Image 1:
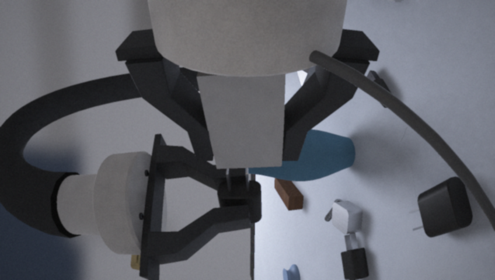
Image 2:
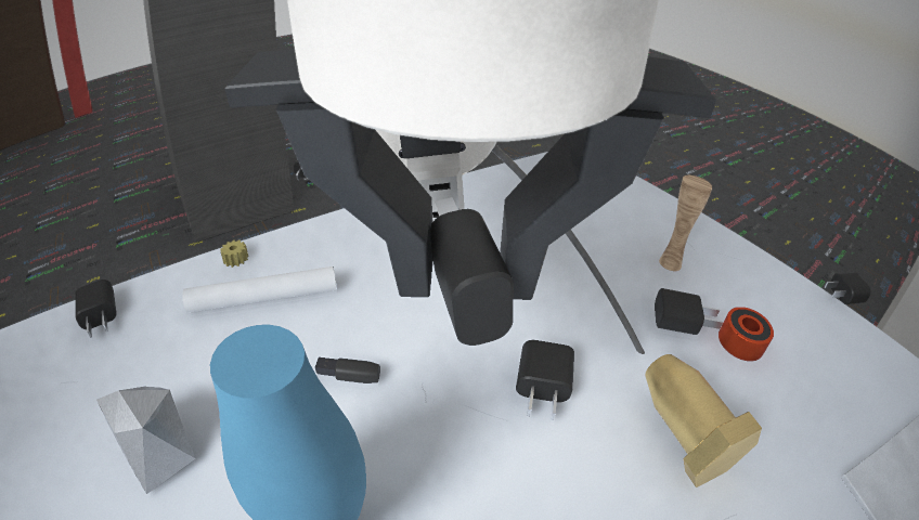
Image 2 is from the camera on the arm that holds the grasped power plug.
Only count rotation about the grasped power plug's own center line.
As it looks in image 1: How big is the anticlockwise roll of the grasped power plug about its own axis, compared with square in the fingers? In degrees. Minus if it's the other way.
-5.0
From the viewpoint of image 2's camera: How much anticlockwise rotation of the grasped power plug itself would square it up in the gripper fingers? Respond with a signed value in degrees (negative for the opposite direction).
-5.0
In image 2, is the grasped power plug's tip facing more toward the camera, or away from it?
Away
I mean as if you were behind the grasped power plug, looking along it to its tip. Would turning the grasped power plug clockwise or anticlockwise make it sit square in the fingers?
Clockwise
